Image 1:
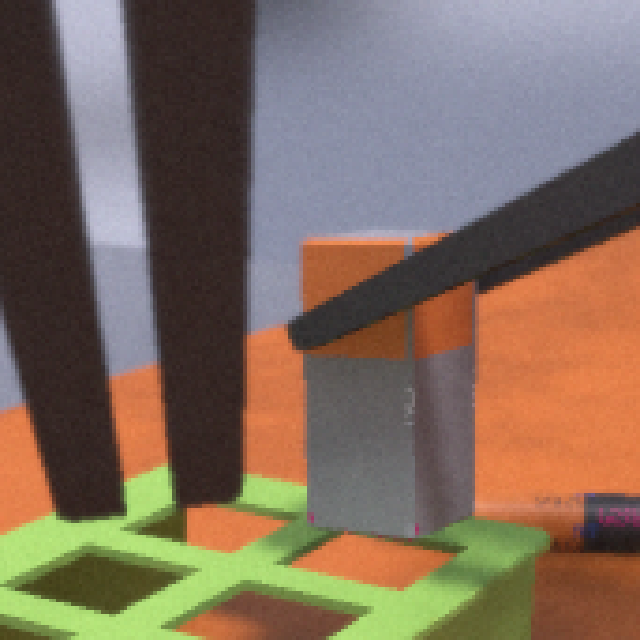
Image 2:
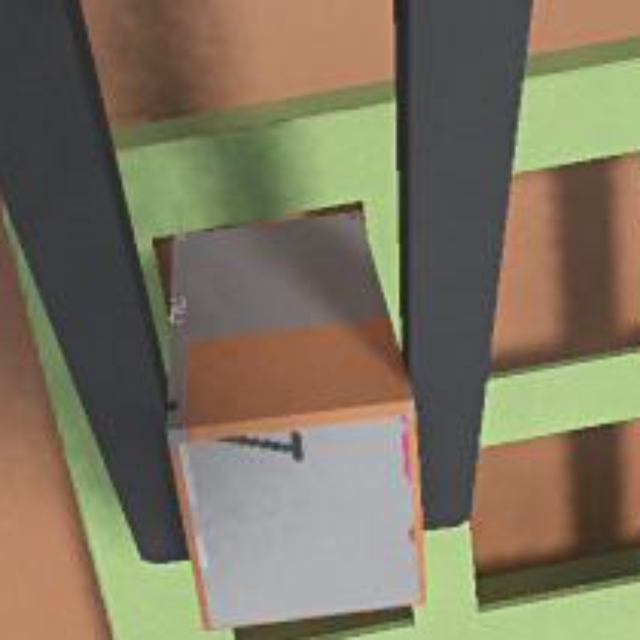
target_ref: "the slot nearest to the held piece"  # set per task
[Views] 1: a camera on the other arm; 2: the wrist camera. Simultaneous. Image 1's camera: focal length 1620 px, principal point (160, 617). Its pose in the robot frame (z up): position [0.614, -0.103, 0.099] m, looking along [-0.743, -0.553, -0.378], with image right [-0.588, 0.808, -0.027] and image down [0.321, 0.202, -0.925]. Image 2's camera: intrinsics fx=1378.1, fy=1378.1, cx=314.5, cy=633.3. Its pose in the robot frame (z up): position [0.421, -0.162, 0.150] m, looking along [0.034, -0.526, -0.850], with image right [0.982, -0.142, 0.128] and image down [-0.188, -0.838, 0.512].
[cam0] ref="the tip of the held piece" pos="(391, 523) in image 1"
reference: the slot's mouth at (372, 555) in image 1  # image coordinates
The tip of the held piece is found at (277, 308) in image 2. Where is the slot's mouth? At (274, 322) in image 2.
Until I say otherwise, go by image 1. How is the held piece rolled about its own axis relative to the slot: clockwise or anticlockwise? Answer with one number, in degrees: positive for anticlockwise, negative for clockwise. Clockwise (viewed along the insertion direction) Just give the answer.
-2
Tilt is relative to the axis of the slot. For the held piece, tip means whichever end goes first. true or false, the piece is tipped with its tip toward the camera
true
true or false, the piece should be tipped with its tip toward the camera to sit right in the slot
false
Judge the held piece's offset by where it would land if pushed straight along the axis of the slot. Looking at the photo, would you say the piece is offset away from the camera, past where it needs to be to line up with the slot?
No
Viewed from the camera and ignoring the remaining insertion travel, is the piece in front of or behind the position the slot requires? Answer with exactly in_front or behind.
in_front
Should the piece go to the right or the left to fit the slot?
It should go to the left.
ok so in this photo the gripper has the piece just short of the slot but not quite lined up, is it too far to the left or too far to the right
too far to the right
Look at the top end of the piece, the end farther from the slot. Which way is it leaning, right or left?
Left
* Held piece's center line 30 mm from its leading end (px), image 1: (390, 299)
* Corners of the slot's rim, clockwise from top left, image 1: (273, 563), (345, 522), (469, 547), (401, 591)
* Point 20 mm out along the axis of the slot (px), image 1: (375, 414)
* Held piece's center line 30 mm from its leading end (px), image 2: (296, 467)
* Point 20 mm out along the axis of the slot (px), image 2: (299, 398)
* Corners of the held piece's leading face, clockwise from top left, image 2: (182, 238), (352, 217), (365, 373), (207, 393)
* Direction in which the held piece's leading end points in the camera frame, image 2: [-0.07, -0.59, 0.81]
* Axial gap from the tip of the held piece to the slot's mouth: 5 mm
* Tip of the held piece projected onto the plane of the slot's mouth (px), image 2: (271, 291)
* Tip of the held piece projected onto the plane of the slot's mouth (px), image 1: (390, 559)
